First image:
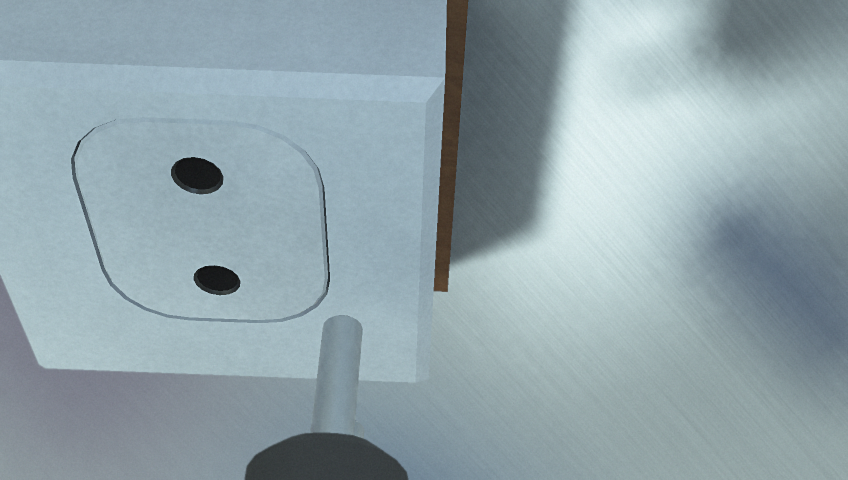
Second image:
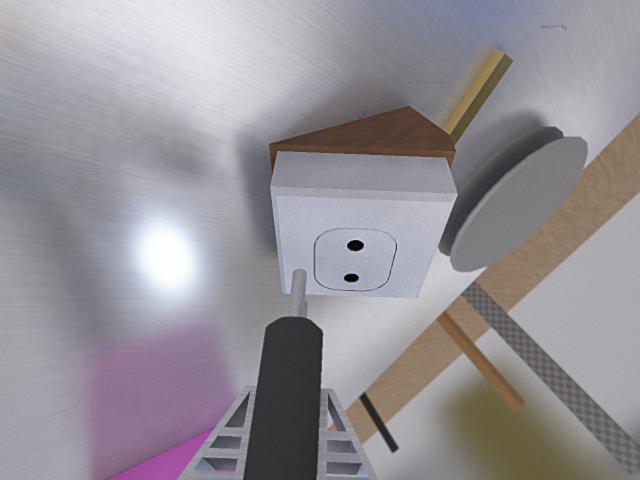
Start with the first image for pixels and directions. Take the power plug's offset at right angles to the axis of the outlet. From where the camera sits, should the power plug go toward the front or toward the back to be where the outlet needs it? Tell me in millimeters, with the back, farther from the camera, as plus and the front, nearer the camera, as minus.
-3.1 mm
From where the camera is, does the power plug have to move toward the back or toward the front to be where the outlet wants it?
front
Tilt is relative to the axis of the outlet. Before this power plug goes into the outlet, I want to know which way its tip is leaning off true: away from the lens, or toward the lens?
Away from the lens
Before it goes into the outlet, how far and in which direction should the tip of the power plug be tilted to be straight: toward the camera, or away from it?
4° toward the camera
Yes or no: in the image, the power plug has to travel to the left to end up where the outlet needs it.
Yes
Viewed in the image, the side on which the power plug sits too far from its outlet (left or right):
Right
